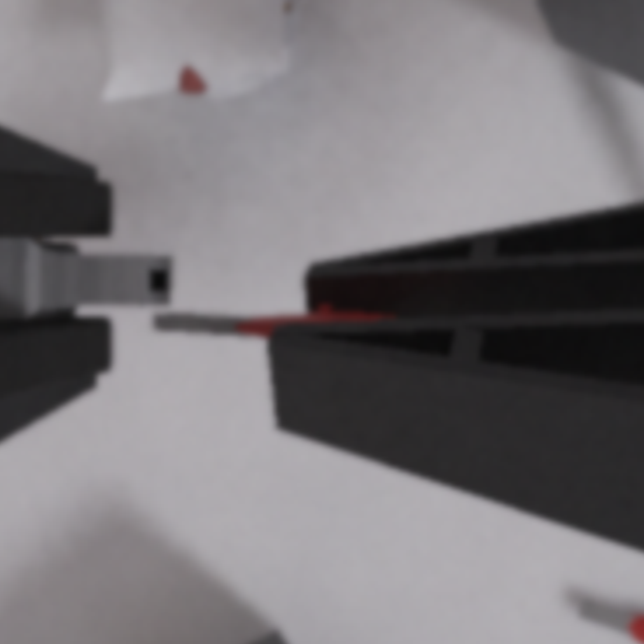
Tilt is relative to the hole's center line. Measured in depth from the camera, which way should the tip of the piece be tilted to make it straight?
Toward the camera

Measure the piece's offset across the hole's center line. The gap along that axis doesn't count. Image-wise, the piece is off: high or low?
Low

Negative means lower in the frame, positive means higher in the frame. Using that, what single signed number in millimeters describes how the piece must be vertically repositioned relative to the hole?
+4 mm
